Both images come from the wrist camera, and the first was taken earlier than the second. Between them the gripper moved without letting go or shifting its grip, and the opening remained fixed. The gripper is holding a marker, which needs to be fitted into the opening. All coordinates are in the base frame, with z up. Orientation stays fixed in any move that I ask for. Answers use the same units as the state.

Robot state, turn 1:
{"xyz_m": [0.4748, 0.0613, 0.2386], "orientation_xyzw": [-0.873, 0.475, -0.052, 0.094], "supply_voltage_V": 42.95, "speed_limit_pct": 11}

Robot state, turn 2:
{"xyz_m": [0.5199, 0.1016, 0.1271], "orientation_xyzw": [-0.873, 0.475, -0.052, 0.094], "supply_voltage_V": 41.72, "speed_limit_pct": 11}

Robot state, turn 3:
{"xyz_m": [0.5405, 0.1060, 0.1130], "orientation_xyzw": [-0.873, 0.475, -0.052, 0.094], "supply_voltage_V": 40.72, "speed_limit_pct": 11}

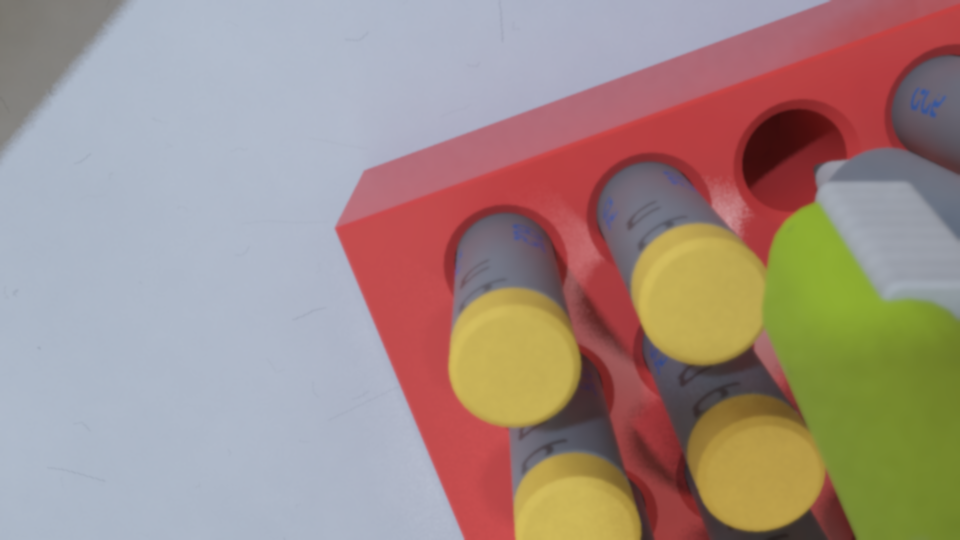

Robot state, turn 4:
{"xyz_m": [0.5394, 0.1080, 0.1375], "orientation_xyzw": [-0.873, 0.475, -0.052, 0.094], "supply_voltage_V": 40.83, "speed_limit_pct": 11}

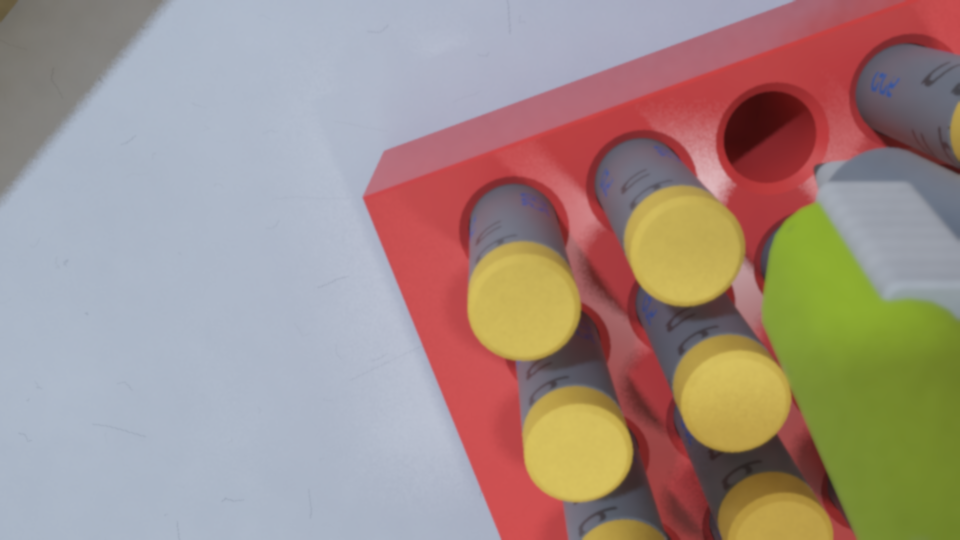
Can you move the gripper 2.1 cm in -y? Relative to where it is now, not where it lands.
[0.0000, -0.0210, 0.0000]
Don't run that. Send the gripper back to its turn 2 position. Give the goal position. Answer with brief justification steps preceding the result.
Now at [0.5394, 0.1080, 0.1375]
Move by [-0.0195, -0.0064, -0.0104]
x: 0.5394 - 0.0195 = 0.5199
y: 0.1080 - 0.0064 = 0.1016
z: 0.1375 - 0.0104 = 0.1271
Answer: [0.5199, 0.1016, 0.1271]
